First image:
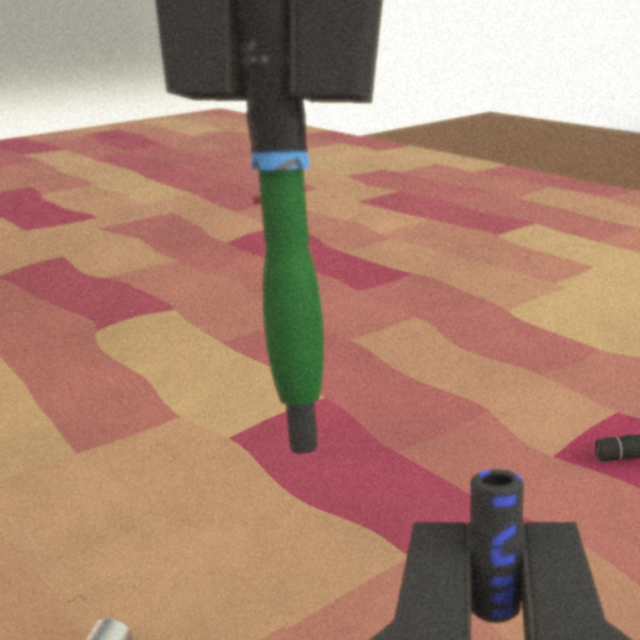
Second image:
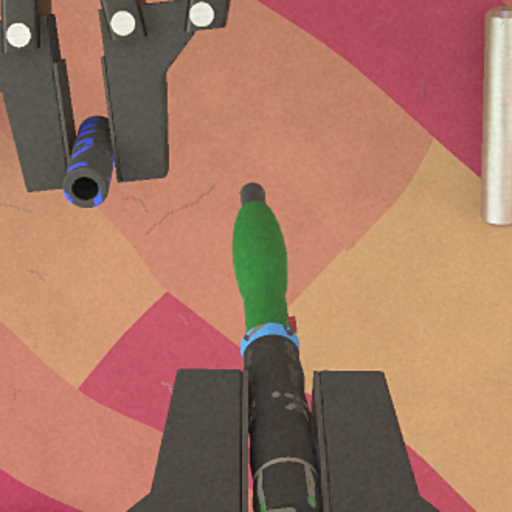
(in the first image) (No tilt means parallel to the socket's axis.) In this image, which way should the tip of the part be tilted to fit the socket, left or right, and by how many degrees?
Left, 2 degrees
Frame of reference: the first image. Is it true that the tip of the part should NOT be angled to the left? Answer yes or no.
no
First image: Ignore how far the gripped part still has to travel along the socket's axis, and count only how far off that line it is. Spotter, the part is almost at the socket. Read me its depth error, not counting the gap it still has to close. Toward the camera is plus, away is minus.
-4.3 mm
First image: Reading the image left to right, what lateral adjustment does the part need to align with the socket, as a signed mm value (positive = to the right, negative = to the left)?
+30.9 mm
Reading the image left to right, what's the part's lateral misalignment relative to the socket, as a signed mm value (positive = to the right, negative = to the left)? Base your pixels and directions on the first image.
-30.9 mm
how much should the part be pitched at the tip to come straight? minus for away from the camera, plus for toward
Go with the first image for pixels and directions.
-2°
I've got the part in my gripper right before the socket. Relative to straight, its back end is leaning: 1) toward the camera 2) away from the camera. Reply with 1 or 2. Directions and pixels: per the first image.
2
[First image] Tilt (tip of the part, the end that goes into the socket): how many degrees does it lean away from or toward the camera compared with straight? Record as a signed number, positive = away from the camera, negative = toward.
-2°
